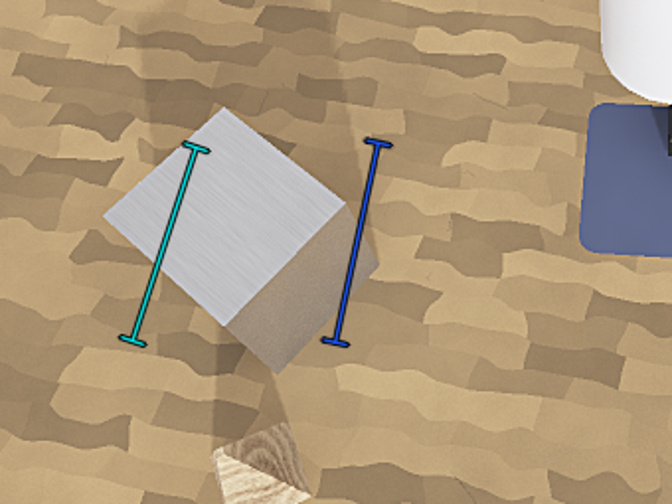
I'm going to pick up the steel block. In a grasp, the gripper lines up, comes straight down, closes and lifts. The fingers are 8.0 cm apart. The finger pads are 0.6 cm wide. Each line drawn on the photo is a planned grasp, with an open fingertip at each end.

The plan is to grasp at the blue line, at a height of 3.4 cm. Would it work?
No
